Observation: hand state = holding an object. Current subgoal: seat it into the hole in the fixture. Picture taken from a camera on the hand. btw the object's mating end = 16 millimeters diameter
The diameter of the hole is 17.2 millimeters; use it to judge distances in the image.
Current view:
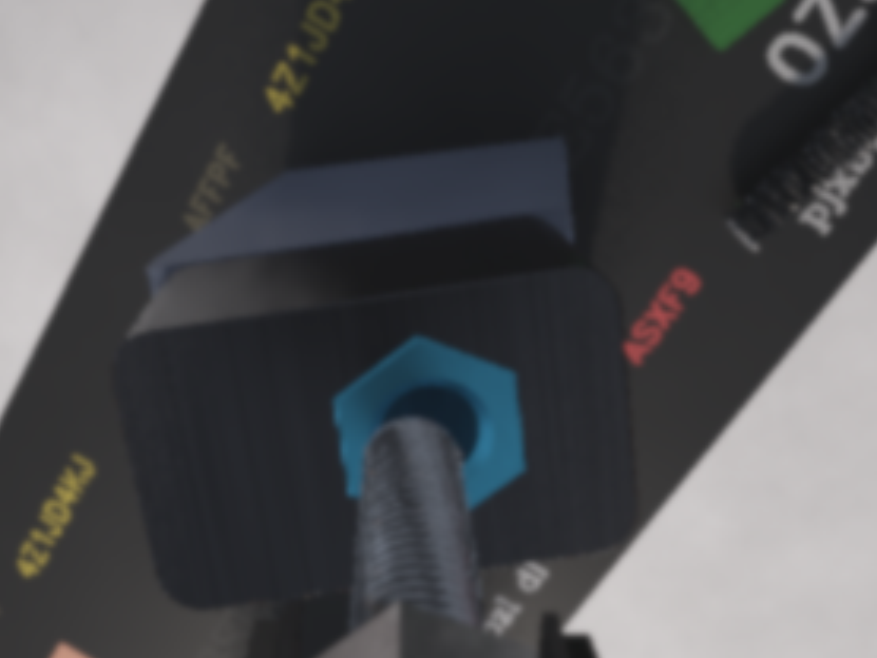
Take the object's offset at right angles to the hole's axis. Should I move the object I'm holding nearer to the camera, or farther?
I should move it farther.

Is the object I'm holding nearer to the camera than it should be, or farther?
It's nearer than it should be.

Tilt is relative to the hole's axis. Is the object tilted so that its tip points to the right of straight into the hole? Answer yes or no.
yes

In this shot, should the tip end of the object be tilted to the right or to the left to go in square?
It should be tilted to the left.

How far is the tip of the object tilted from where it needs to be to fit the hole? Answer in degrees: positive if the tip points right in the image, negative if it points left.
+3°

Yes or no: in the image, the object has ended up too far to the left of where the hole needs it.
Yes

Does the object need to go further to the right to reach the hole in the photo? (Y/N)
Y
